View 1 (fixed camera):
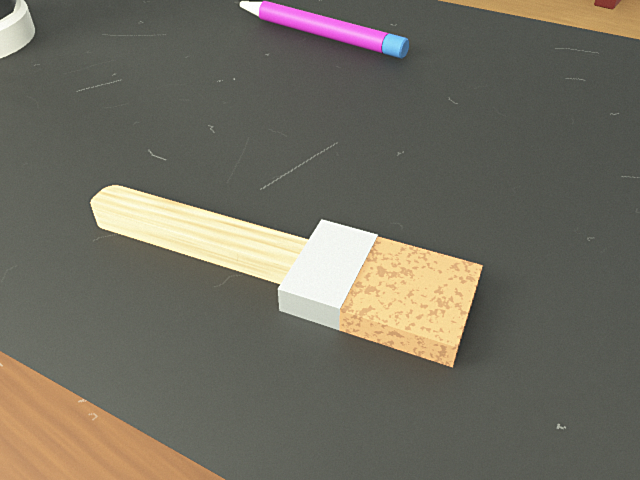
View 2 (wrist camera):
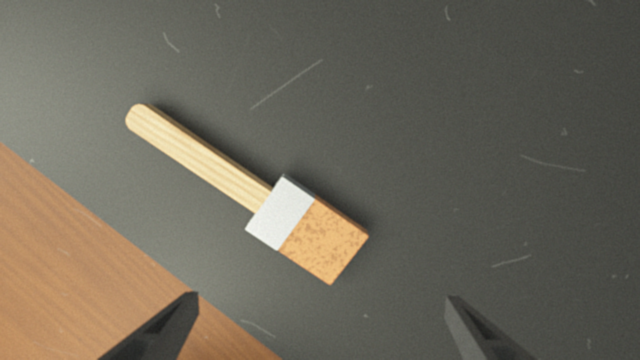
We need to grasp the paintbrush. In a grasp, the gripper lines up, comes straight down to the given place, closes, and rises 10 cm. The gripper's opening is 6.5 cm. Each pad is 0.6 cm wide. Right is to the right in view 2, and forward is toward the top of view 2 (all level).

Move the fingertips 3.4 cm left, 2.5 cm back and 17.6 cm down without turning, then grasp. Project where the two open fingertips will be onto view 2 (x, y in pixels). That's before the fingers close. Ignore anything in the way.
(227, 205) and (322, 207)

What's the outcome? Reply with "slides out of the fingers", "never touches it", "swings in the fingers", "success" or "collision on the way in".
collision on the way in

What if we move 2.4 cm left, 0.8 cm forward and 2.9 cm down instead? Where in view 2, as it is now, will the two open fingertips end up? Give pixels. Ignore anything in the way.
(150, 235) and (348, 238)

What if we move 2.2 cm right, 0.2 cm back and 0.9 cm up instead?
(280, 328) and (546, 333)
